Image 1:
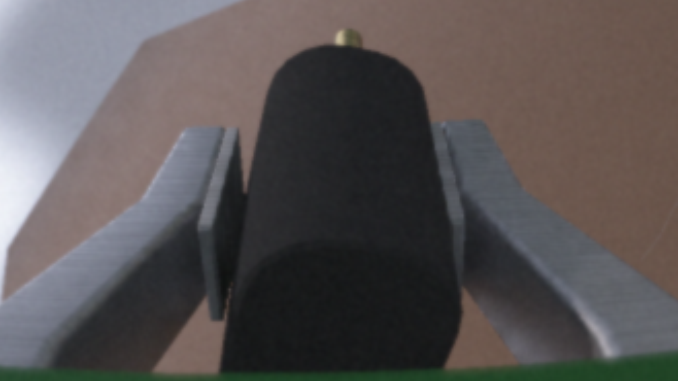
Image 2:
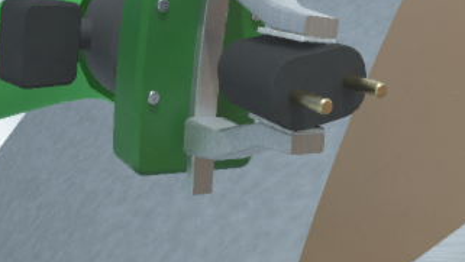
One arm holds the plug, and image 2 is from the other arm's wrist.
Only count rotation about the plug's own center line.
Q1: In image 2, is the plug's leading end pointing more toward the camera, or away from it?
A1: Toward
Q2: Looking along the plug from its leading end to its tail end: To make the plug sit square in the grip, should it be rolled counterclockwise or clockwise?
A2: Clockwise
